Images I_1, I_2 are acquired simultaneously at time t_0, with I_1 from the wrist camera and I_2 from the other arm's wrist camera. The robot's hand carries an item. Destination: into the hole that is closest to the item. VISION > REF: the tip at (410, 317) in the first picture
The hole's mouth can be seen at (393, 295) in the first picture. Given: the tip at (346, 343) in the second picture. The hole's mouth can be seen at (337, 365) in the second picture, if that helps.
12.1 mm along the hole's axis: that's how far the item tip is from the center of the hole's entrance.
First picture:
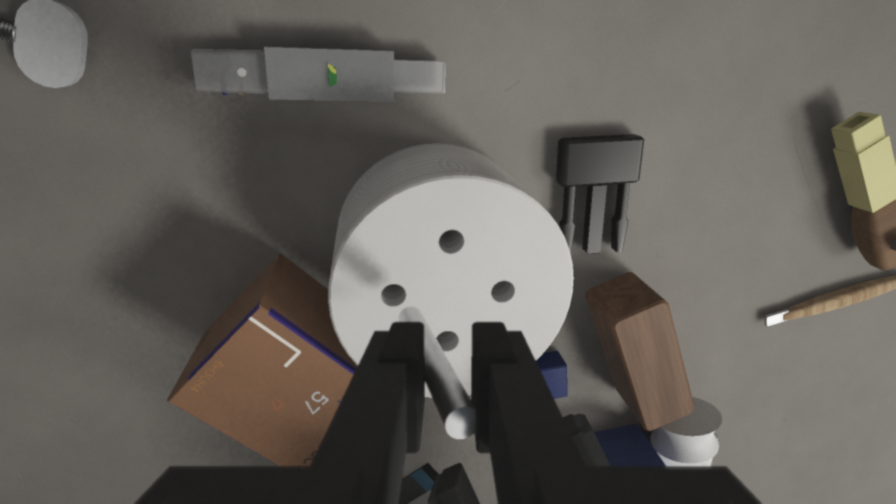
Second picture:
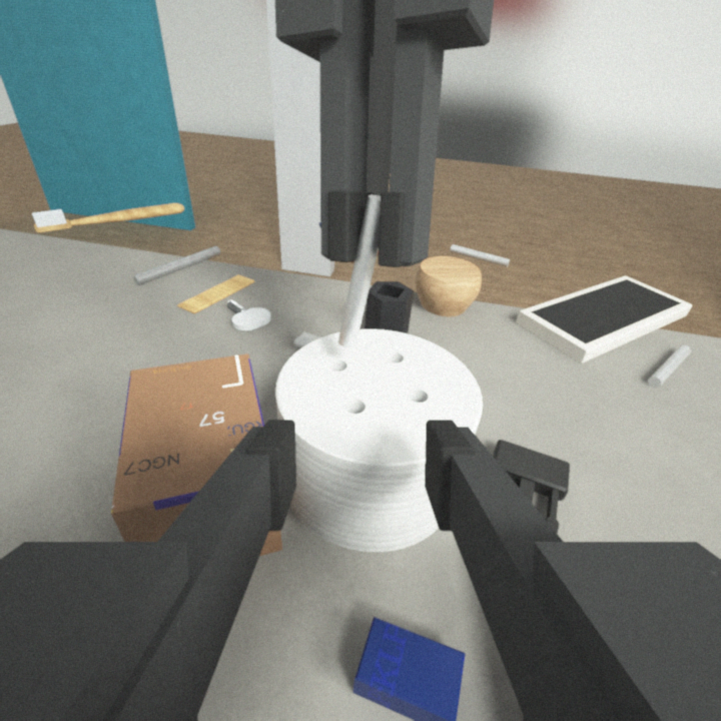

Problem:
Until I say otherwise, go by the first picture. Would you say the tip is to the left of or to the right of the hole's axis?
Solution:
right
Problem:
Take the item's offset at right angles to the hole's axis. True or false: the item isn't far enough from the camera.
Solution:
False
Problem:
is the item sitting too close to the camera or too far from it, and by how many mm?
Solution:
too far from the camera, 1.2 mm
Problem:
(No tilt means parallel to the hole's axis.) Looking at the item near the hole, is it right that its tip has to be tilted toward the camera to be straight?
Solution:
Yes
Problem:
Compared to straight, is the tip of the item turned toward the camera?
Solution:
No
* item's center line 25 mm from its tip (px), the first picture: (431, 359)
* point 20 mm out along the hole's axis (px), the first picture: (397, 331)
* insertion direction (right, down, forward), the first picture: [-0.15, -0.38, 0.91]
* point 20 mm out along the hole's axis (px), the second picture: (338, 319)
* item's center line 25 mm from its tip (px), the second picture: (361, 277)
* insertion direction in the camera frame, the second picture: [-0.05, 0.80, 0.60]
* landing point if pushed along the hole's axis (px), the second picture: (345, 369)
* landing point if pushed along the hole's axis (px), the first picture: (406, 297)
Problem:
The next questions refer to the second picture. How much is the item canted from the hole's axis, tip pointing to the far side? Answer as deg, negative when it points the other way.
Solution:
-3.6
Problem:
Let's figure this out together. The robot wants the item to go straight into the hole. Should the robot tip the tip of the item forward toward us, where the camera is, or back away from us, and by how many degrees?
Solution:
Back away from us, 3.6 degrees.
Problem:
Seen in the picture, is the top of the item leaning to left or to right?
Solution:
right
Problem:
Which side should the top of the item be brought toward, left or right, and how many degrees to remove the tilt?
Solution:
Left, 8.8°
